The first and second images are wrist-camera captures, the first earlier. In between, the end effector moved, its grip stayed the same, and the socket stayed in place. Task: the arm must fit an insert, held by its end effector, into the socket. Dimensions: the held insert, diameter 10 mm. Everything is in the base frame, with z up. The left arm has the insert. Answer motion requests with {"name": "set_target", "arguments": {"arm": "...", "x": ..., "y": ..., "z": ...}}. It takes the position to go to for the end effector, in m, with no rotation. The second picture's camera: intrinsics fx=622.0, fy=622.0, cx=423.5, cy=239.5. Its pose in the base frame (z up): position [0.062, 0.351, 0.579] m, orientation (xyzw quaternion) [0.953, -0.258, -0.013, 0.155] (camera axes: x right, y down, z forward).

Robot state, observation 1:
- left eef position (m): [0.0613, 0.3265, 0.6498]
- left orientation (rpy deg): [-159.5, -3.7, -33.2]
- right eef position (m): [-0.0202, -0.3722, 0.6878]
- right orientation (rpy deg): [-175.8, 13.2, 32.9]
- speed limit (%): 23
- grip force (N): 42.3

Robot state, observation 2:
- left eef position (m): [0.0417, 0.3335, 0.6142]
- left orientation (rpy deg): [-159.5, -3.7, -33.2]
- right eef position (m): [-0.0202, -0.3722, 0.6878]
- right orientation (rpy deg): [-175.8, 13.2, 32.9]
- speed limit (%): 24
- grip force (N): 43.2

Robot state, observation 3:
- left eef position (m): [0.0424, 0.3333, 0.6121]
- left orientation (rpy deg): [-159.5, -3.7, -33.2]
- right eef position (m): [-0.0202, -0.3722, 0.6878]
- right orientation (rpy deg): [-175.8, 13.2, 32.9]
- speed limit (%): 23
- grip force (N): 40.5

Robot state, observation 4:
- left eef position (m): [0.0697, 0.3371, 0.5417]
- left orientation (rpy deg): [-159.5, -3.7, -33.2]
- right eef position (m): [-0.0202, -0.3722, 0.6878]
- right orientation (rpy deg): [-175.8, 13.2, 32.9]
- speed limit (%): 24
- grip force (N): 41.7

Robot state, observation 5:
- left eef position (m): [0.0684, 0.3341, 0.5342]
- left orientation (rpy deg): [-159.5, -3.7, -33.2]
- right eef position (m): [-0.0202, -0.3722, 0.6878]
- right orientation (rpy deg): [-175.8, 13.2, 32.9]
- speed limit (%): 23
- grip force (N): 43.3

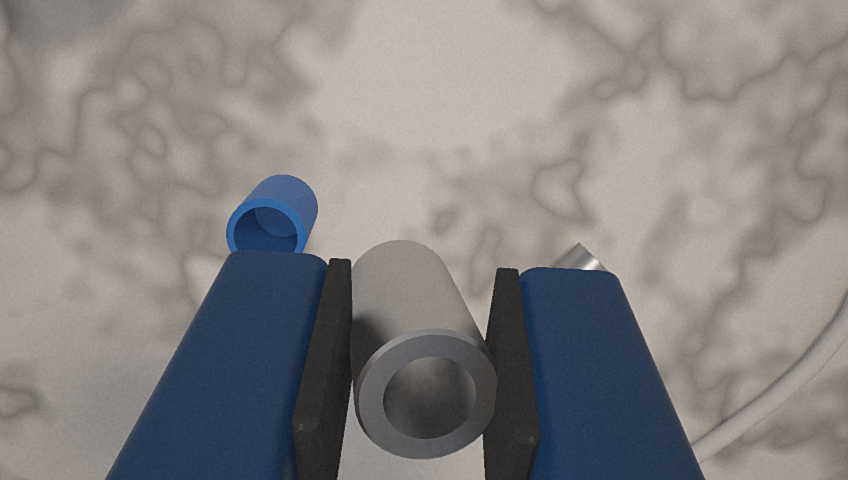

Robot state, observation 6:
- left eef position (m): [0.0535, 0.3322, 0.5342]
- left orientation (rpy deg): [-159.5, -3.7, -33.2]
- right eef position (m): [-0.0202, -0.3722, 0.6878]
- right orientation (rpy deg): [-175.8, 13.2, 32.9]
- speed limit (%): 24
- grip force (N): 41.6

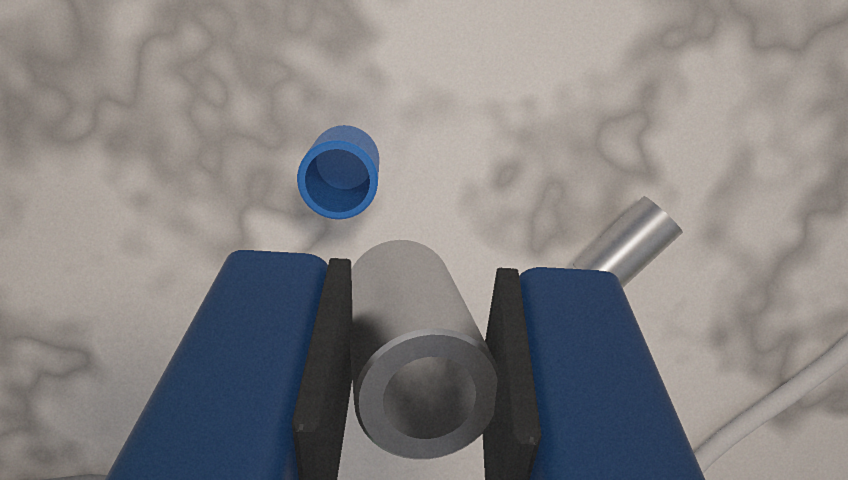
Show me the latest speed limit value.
24%

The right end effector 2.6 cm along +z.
{"name": "set_target", "arguments": {"arm": "right", "x": -0.0202, "y": -0.3722, "z": 0.7138}}

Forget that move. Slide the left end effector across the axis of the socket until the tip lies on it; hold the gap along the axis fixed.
{"name": "set_target", "arguments": {"arm": "left", "x": 0.0463, "y": 0.3378, "z": 0.5342}}

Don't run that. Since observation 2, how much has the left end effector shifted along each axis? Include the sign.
[0.0118, -0.0013, -0.0800]
